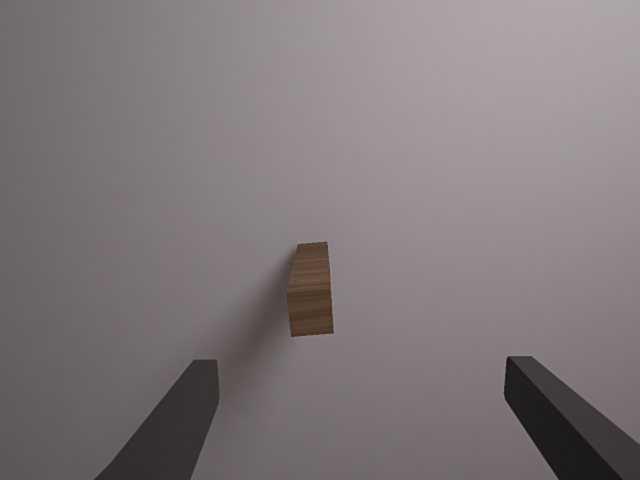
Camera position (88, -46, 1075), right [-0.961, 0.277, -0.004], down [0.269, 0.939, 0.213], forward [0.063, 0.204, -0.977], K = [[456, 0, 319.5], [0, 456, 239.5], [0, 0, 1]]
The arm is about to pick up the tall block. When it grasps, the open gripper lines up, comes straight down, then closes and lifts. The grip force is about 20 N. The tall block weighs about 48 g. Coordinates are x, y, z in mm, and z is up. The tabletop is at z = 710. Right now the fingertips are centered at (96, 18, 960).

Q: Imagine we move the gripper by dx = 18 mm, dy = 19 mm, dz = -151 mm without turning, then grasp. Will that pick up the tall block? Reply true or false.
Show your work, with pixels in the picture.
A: Open fingertips: (255, 287) and (385, 285)
Their height above the table: 99 mm
Way in: clear.
The fingers overlap it by 24 mm from their tips.
Width at the pads: 25 mm
Once gripped, the pads press on it head-on.
Weight: about 48 g
Center of mass: (312, 280), 10 mm horizontally from the middle of where it's gripped
The pads can hold that.
Answer: true

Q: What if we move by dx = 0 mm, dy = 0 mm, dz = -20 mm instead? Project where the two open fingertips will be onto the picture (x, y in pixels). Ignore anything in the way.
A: (232, 347) and (480, 344)

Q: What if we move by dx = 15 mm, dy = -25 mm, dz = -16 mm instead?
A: (155, 293) and (417, 289)

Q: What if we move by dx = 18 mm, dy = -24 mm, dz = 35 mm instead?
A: (48, 386) and (458, 381)

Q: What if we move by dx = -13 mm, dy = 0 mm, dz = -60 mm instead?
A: (281, 295) and (478, 293)

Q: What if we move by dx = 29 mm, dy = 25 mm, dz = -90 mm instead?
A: (220, 344) and (383, 342)

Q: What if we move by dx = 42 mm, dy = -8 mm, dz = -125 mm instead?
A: (192, 267) and (336, 265)
